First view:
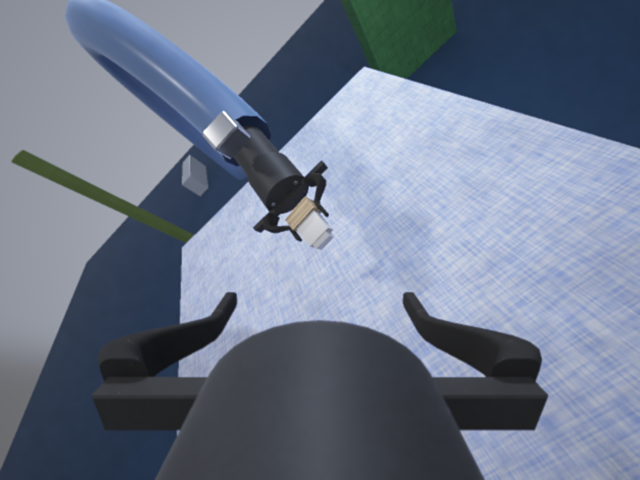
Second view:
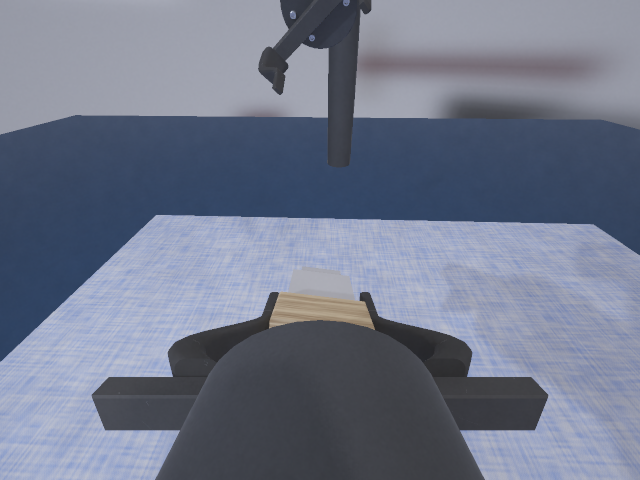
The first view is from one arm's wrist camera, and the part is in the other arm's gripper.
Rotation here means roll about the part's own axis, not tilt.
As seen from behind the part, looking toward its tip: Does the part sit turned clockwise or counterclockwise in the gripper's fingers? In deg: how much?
Clockwise, 8°
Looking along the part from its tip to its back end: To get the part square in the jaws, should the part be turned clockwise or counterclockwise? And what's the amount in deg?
Clockwise, 8°
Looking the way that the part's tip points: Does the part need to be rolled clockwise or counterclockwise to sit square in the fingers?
Counterclockwise
